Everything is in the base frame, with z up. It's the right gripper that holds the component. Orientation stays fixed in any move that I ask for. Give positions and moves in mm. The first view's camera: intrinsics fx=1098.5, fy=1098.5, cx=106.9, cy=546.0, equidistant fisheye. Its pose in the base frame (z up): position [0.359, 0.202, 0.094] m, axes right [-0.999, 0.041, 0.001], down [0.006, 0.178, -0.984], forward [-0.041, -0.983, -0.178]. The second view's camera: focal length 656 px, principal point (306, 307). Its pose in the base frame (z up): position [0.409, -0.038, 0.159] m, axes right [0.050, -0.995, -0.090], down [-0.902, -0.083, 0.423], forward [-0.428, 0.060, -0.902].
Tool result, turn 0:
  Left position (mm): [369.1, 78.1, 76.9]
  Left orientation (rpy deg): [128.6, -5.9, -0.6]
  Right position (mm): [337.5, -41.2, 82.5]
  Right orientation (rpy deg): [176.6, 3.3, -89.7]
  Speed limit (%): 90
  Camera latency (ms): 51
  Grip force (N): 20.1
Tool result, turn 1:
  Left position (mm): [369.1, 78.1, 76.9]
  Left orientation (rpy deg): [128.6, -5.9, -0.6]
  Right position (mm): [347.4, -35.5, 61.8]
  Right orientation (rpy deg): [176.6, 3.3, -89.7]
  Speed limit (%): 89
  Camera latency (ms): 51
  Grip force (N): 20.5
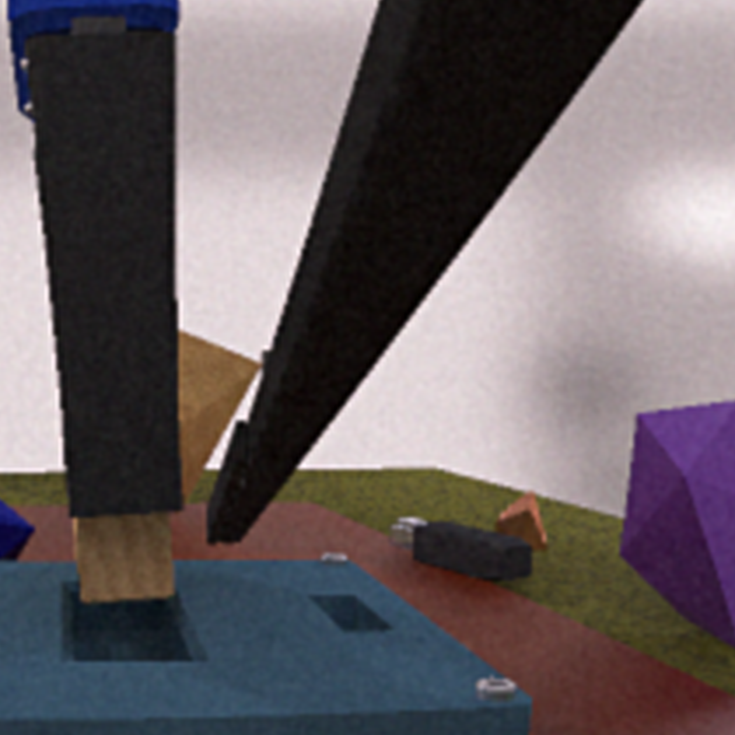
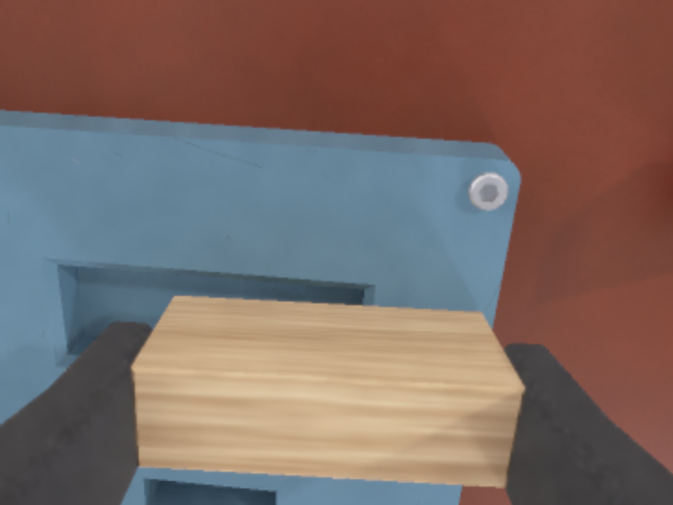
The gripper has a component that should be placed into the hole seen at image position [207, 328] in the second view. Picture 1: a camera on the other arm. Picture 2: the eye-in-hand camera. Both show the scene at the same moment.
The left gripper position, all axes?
[369.1, 78.1, 76.9]
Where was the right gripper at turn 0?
[337.5, -41.2, 82.5]
